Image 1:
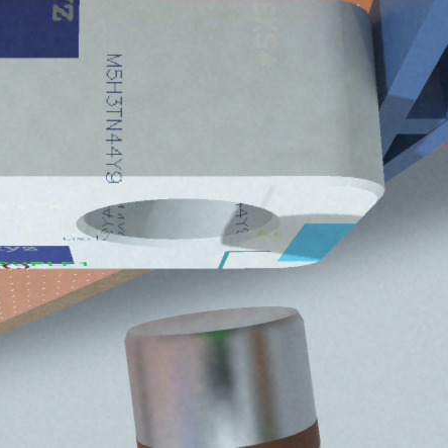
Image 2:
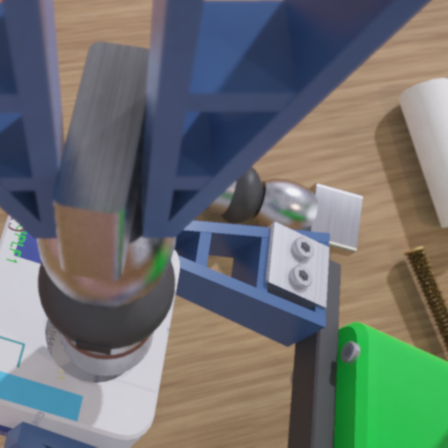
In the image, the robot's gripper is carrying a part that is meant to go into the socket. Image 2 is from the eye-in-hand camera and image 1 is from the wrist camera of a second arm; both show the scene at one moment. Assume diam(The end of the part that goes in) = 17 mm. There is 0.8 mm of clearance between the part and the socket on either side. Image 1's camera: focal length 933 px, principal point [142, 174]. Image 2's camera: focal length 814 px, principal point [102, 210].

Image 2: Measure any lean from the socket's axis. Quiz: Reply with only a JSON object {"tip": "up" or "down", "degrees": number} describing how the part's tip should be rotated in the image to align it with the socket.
{"tip": "down", "degrees": 4}
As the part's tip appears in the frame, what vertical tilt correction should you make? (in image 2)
Tip tilted down
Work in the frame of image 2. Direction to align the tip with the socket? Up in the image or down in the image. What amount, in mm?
Up, 3 mm
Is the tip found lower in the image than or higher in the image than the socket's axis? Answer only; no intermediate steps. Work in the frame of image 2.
Lower
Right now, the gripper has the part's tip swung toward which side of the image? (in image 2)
Right
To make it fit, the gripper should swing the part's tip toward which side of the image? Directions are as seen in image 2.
Left
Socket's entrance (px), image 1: [177, 225]
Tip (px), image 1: [212, 319]
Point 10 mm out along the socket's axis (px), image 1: [179, 328]
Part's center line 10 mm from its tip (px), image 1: [225, 426]
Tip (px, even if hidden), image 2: [106, 331]
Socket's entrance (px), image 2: [93, 334]
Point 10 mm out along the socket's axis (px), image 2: [106, 313]
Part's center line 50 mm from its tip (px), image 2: [106, 195]
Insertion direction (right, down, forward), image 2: [-0.26, 0.52, 0.82]
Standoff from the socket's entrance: 9 mm
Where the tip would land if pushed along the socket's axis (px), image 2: [93, 350]
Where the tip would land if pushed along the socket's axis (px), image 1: [209, 223]
